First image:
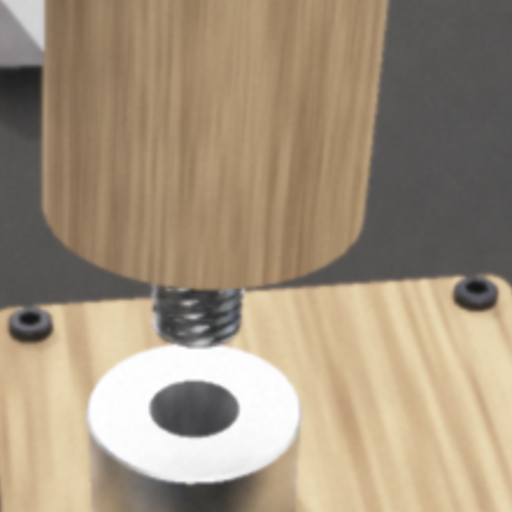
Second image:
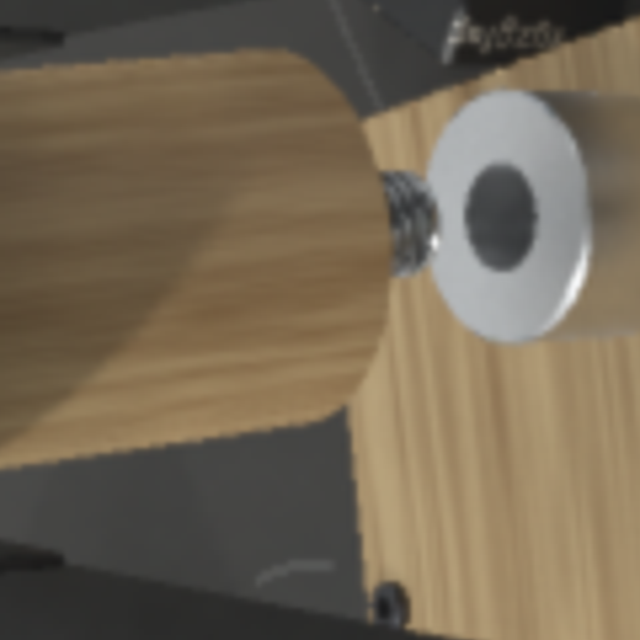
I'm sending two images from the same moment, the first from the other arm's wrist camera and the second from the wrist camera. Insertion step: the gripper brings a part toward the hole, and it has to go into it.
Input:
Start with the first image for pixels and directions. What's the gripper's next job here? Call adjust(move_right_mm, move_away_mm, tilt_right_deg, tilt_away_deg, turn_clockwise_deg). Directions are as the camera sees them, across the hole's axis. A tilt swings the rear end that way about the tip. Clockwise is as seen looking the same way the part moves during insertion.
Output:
adjust(-0.1, -0.2, -2, -4, 0)
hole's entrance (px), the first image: [194, 408]
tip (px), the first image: [196, 326]
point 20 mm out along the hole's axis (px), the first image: [195, 259]
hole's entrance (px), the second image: [500, 217]
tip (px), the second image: [410, 221]
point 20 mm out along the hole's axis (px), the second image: [336, 220]
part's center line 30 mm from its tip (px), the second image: [131, 254]
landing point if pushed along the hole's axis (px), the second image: [499, 219]
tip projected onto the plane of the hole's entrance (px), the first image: [195, 407]
